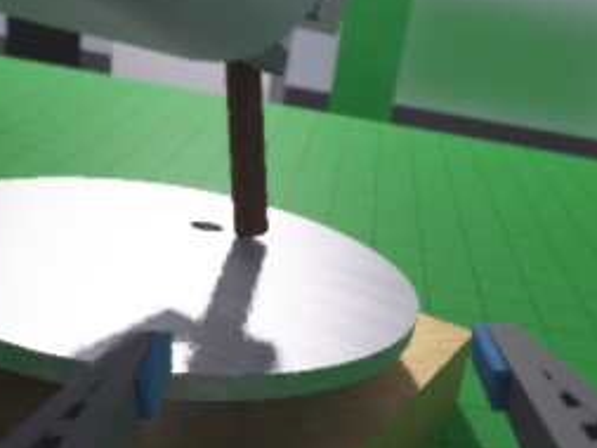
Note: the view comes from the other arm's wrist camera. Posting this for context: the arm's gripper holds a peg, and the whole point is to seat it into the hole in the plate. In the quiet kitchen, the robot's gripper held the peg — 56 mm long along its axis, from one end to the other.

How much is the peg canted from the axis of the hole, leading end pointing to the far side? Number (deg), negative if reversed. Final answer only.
-7
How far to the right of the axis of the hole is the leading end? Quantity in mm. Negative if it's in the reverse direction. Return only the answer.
11.0
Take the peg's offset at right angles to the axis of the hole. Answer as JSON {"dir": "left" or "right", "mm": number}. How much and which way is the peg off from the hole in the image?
{"dir": "right", "mm": 11.0}
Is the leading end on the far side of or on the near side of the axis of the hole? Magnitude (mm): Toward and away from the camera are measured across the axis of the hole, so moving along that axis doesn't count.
4.9 mm to the near side
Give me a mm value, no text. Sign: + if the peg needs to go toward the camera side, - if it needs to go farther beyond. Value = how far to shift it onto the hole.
-4.9
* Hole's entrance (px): (206, 226)
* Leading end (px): (251, 234)
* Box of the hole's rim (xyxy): [188, 220, 224, 232]
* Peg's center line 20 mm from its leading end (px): (247, 152)
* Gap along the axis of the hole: 1.3 mm
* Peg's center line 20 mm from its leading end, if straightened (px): (265, 155)
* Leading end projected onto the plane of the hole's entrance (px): (250, 239)
